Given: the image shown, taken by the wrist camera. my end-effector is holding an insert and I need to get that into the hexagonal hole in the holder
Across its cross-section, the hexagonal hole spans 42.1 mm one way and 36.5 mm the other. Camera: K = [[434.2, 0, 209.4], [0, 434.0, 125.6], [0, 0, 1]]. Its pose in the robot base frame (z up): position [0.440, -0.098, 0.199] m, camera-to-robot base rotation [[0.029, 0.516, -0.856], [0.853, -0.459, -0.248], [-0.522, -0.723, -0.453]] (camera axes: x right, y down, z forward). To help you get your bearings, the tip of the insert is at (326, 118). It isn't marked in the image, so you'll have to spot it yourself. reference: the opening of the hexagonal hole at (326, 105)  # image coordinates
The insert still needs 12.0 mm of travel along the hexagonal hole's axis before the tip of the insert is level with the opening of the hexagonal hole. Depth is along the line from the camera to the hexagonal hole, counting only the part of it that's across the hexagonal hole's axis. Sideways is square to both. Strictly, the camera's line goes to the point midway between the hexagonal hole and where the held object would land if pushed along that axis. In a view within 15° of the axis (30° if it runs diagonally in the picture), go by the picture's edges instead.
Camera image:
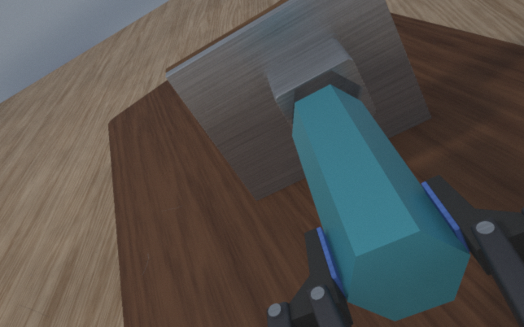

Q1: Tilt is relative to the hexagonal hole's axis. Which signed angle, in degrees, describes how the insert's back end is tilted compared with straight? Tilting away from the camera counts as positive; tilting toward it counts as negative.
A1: -3°
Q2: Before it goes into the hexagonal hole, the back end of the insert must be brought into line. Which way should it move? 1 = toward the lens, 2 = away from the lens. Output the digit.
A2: 2
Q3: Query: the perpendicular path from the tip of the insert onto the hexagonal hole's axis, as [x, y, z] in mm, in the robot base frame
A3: [0.0, 3.4, -0.7]
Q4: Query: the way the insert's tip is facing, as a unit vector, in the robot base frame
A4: [-1.00, 0.00, -0.05]
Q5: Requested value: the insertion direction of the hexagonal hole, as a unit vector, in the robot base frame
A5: [-1.00, 0.00, 0.00]
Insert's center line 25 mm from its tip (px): (338, 143)
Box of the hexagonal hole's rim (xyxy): [292, 72, 362, 136]
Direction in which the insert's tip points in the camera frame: [0.00, -0.48, 0.88]
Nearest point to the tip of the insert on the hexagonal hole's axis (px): (332, 116)
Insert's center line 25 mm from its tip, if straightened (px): (339, 145)
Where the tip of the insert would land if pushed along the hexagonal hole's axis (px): (320, 107)
